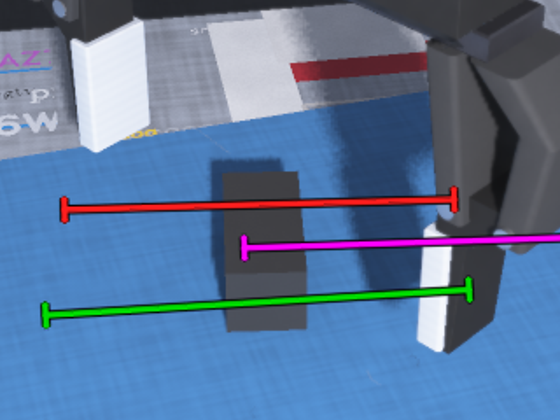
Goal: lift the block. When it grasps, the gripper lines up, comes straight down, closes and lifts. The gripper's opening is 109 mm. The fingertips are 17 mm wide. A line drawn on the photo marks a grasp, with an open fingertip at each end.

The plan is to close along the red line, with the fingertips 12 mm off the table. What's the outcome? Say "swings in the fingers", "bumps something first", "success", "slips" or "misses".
success
